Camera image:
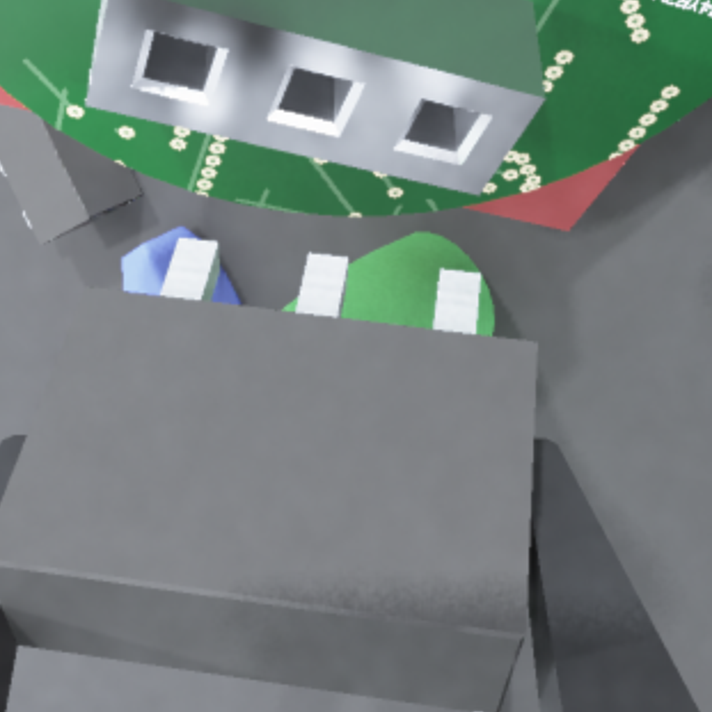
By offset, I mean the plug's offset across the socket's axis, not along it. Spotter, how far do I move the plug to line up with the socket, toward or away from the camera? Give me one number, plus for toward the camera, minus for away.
+11.9 mm
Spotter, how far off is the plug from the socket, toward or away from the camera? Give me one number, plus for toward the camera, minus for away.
-11.9 mm
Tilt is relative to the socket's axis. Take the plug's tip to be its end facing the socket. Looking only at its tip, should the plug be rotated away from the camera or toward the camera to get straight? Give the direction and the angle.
Toward the camera, 8°
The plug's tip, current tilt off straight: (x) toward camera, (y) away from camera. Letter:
y
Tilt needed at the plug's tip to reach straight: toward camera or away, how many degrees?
Toward, 8°
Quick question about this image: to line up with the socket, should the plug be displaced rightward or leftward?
It should be displaced leftward.
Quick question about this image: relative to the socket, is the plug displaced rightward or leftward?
It's displaced rightward.
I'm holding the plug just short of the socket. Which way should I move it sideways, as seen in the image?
Left.
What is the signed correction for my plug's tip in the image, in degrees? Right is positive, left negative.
-8°
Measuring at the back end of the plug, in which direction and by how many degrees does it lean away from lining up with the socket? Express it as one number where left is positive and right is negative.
+8°
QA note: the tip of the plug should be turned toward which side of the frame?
Left
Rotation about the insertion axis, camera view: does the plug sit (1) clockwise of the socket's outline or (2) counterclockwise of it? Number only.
2
